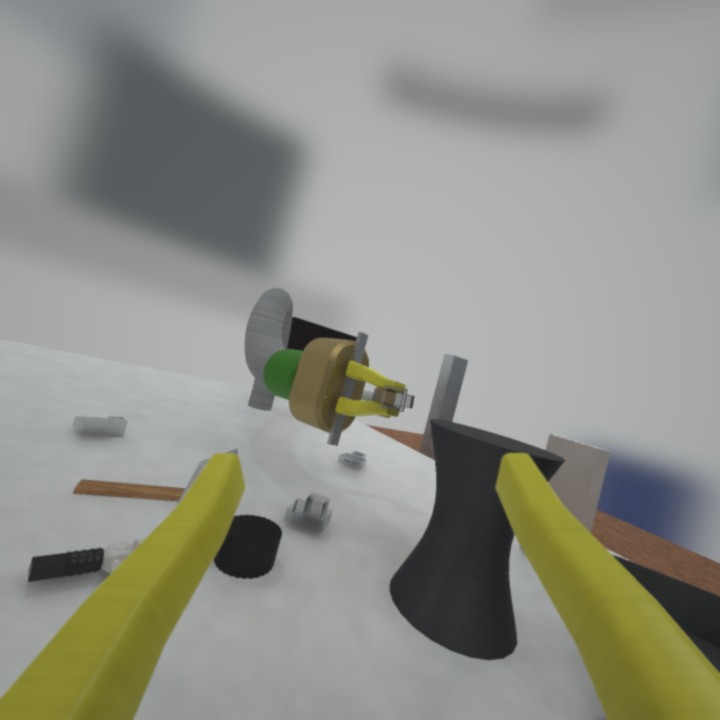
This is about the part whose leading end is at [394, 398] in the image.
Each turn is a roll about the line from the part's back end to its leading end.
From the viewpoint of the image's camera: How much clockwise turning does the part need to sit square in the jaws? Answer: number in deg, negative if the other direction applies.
4

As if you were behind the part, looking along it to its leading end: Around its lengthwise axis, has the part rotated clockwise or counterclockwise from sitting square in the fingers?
clockwise
